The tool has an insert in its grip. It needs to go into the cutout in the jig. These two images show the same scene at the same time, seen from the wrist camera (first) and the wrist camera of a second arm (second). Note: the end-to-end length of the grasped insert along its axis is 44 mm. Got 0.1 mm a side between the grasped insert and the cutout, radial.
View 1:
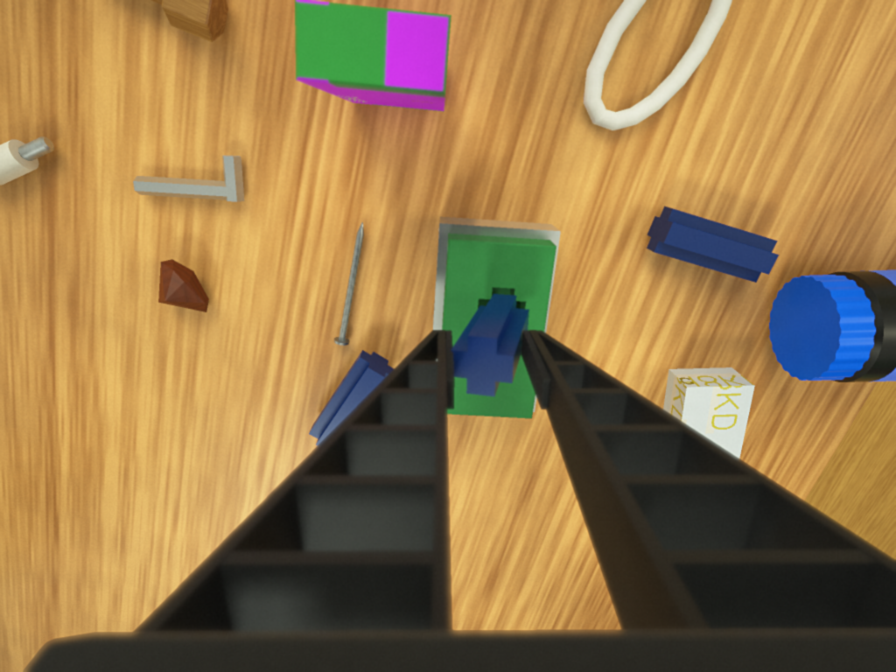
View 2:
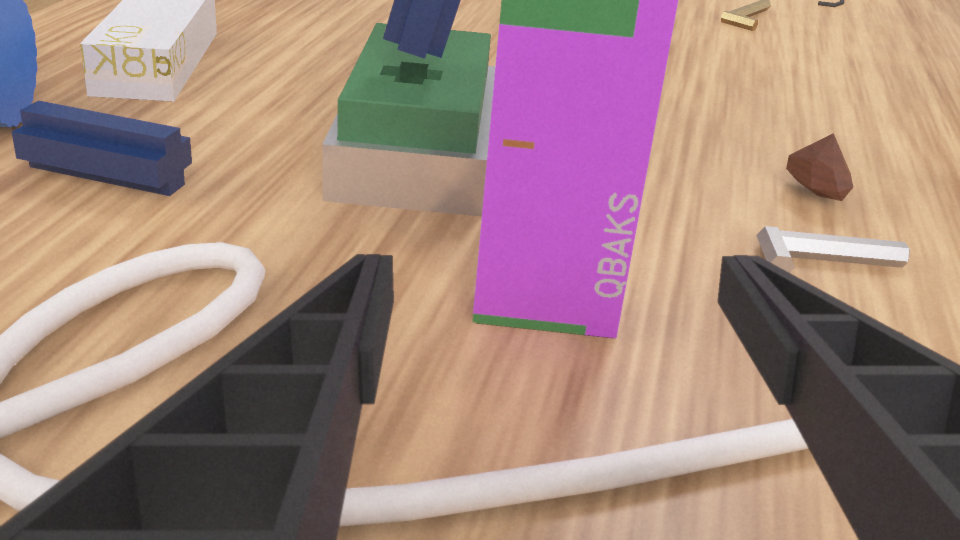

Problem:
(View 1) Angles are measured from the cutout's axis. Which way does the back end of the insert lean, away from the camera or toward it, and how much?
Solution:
Toward the camera, 6 degrees.

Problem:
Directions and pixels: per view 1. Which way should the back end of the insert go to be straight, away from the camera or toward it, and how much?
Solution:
Away from the camera, 6 degrees.

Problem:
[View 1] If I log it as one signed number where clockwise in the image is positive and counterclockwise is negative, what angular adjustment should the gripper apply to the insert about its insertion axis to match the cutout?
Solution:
3°

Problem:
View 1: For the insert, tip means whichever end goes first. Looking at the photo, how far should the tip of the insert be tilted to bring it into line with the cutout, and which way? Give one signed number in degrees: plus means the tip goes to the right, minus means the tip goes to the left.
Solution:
-13°

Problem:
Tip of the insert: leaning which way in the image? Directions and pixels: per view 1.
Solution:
Right
